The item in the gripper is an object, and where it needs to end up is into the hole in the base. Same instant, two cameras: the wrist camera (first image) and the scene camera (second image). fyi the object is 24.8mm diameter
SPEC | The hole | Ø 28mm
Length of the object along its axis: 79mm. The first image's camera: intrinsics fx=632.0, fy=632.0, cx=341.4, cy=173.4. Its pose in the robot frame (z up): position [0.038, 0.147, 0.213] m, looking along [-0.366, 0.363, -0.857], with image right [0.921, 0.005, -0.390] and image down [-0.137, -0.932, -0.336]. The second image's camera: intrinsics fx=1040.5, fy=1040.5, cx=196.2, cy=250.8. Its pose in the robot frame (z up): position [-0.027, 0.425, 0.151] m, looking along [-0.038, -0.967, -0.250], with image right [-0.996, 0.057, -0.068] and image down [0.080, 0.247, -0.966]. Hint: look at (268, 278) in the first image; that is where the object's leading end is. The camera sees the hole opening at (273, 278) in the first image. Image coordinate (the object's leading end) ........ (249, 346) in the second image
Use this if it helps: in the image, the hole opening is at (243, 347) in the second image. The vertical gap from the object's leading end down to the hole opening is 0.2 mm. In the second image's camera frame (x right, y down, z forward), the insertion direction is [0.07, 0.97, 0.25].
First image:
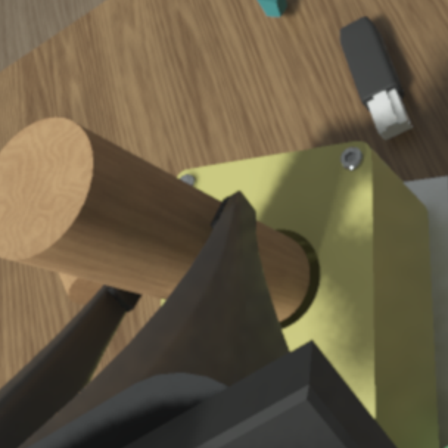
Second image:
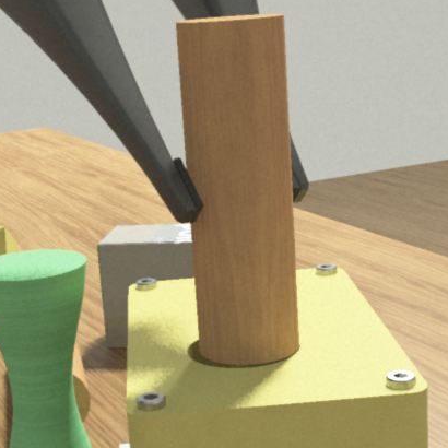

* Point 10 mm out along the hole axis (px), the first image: (255, 271)
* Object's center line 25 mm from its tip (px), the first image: (217, 258)
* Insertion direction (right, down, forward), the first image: [0.39, 0.34, 0.86]
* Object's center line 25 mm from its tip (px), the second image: (243, 248)
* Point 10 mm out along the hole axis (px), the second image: (241, 309)
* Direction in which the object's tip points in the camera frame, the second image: [0.07, 0.97, 0.25]
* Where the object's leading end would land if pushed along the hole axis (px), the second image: (249, 347)
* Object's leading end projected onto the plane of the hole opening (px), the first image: (269, 278)

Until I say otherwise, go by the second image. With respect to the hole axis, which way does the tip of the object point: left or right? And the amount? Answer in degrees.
0°

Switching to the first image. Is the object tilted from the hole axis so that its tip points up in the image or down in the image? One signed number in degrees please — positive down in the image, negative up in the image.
0

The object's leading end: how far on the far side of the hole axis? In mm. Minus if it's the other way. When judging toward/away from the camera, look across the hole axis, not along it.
1.4

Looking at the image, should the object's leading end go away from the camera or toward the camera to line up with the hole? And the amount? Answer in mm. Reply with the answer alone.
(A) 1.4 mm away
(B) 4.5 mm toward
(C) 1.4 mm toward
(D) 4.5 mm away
C
